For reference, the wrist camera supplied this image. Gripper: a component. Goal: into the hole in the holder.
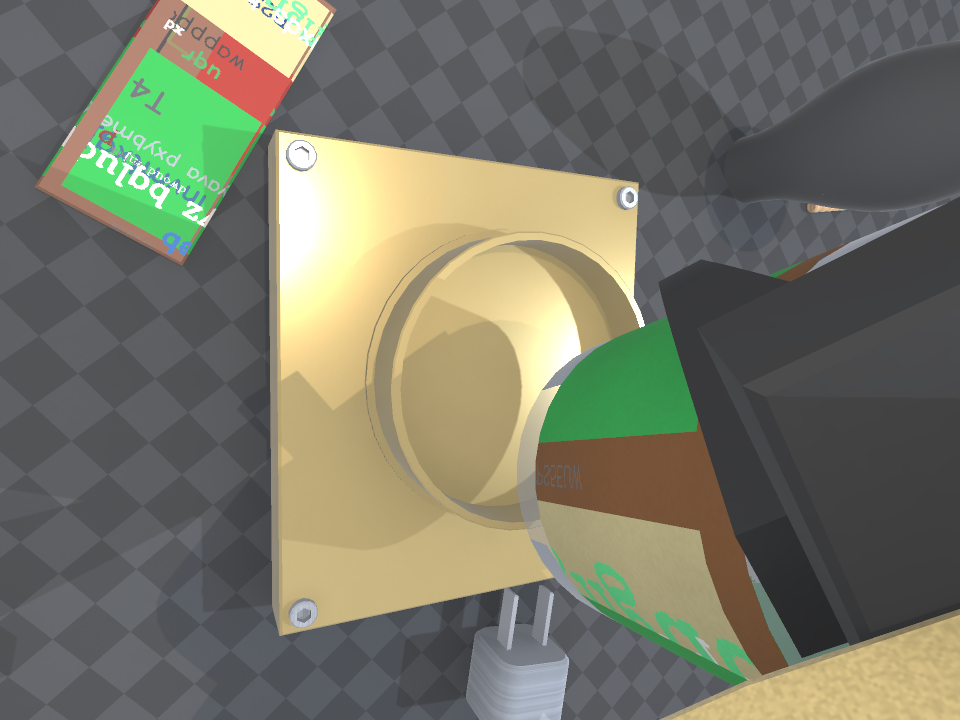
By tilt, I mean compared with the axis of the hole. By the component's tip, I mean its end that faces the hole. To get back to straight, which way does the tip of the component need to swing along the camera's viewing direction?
Toward the camera
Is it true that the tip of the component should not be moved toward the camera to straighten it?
No
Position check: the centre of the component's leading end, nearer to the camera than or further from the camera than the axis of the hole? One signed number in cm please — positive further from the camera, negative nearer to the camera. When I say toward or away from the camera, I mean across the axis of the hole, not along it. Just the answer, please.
2.01
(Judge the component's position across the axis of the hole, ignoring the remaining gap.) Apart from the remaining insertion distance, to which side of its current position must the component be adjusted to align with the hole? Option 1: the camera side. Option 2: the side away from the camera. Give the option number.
1
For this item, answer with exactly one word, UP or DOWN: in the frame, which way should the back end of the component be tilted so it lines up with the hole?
DOWN
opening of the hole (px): (536, 383)
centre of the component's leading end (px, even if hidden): (643, 474)
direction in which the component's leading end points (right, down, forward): [-0.26, 0.16, 0.95]
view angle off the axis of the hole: 32.1°
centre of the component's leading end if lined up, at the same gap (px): (594, 397)
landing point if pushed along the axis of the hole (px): (581, 450)
